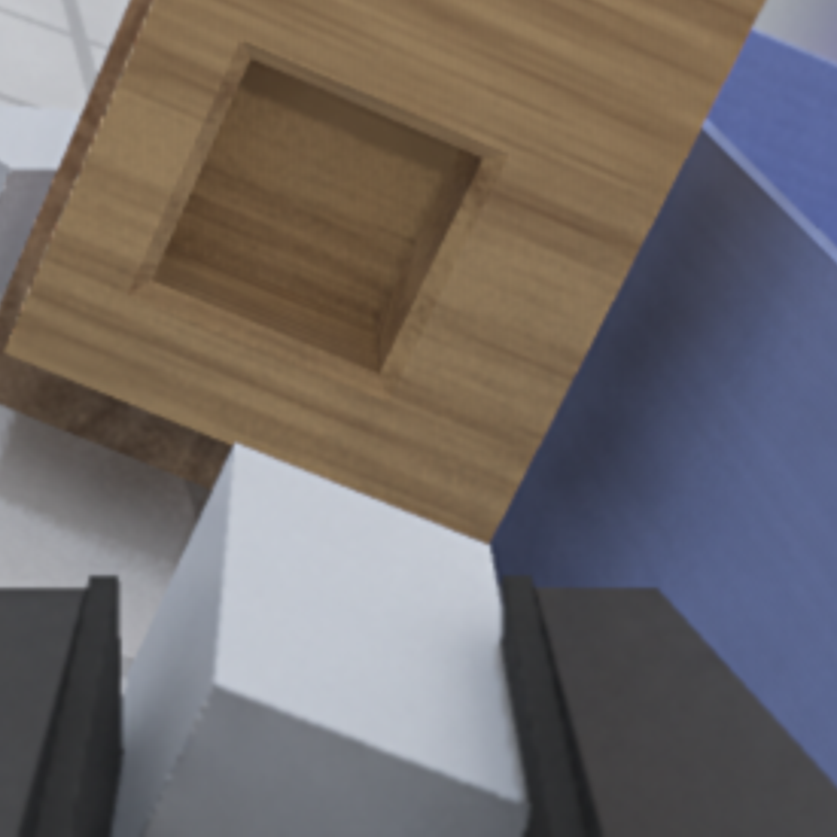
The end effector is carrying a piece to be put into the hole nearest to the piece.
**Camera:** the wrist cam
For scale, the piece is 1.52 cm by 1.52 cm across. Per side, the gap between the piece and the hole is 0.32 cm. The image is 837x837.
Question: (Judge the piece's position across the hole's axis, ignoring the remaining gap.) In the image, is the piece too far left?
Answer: Yes

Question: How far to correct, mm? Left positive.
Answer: -0.7 mm

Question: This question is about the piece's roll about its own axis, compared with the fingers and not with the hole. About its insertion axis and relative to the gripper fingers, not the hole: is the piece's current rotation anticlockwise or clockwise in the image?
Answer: clockwise

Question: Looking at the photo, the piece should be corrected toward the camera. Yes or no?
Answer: Yes
